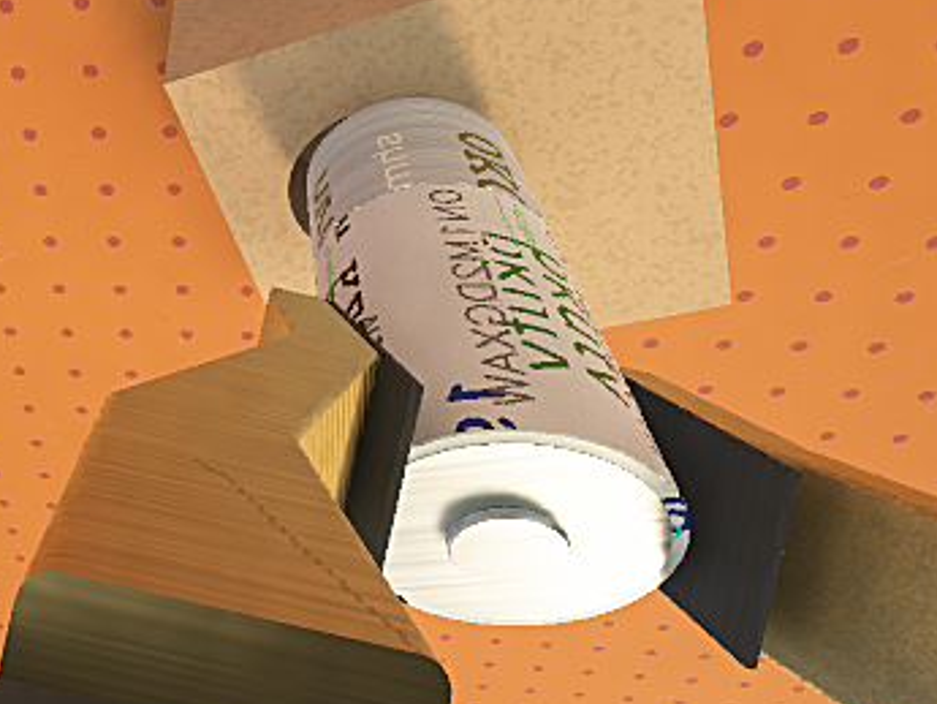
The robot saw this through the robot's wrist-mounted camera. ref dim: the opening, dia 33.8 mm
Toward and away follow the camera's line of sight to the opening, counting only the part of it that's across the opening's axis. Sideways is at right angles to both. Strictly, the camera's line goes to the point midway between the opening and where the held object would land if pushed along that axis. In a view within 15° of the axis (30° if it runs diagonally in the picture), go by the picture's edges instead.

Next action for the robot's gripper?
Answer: Move the held cell 3.6 mm to the left and 3.3 mm further from the camera. Then guide it straight in.

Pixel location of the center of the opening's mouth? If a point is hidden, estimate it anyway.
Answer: (386, 189)

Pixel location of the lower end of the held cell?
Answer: (407, 181)

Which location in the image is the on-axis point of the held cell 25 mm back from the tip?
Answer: (436, 287)

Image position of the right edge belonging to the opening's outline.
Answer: (488, 164)

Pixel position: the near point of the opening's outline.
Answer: (362, 111)

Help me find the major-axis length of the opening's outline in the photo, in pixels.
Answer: 203

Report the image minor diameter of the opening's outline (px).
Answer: 153

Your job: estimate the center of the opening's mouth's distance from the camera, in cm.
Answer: 14.5 cm

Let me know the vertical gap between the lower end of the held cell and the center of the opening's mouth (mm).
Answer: 3.4

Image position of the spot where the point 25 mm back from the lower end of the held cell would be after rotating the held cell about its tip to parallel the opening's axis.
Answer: (443, 289)

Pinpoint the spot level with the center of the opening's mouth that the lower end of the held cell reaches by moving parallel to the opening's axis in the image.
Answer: (403, 169)

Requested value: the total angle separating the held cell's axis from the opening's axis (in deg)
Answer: 2
